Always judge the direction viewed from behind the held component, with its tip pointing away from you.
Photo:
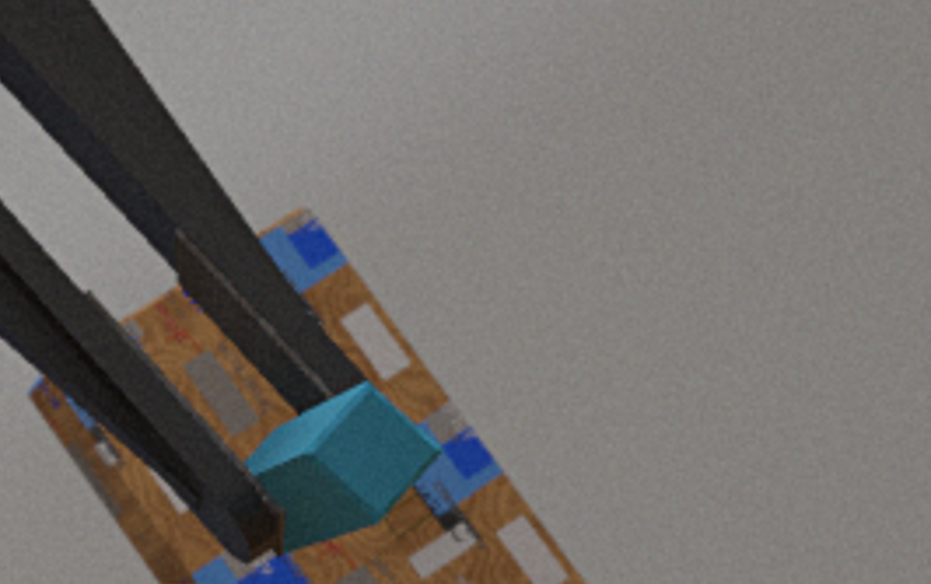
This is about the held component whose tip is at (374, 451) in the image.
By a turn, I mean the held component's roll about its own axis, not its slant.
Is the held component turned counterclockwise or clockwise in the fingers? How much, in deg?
clockwise, 12°

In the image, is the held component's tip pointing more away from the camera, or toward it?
toward

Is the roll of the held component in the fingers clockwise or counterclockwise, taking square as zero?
clockwise
